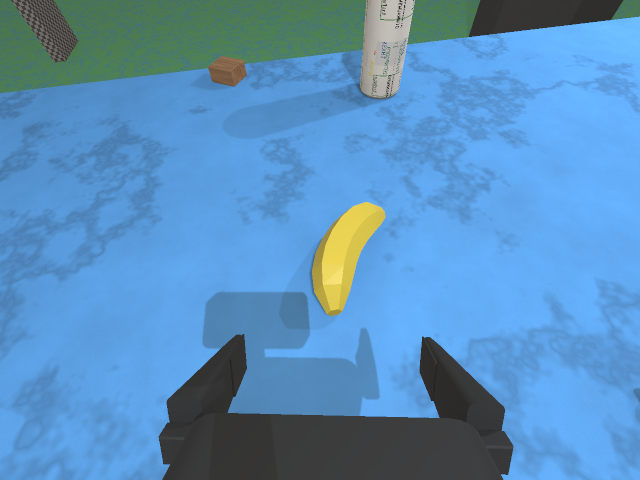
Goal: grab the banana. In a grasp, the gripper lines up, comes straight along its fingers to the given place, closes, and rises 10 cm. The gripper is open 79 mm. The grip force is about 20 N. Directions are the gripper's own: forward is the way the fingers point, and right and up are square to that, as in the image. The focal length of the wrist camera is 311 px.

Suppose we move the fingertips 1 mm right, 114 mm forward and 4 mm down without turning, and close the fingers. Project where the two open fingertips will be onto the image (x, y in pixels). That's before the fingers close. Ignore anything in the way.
(284, 271) and (382, 271)

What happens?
It's held firmly, and lifts cleanly.

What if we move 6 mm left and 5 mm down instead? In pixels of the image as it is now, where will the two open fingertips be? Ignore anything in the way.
(233, 361) and (405, 364)

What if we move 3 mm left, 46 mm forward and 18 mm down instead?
(263, 332) and (393, 334)

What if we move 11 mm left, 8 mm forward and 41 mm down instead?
(234, 411) and (388, 415)

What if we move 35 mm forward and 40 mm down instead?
(266, 375) and (399, 377)

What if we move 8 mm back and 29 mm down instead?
(246, 418) and (421, 422)

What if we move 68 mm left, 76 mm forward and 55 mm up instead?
(168, 207) and (287, 207)

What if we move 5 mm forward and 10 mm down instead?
(250, 363) and (415, 366)

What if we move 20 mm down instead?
(248, 388) and (417, 391)
